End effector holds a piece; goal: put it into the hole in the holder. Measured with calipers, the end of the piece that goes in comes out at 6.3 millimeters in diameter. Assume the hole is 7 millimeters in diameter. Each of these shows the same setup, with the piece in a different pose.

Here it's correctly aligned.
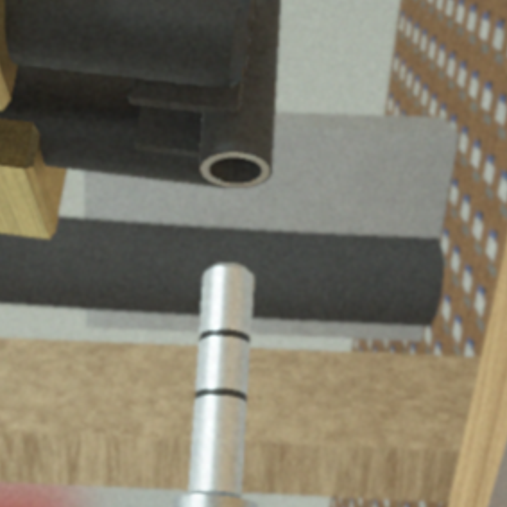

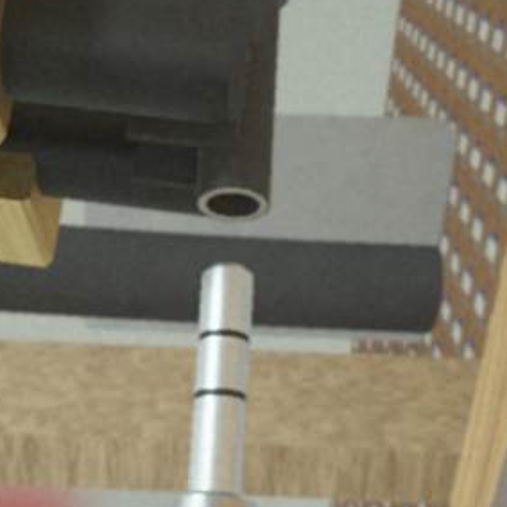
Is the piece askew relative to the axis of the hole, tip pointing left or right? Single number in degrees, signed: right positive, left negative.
0

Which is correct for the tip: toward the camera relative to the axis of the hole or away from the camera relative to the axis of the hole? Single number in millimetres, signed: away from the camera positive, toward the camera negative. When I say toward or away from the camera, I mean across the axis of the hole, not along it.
0

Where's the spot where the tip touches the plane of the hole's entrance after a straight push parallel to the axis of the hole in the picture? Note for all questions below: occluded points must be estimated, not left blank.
[232, 204]

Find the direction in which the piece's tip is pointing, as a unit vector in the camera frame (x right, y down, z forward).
[0.07, -0.97, 0.22]

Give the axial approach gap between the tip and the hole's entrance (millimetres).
9 mm
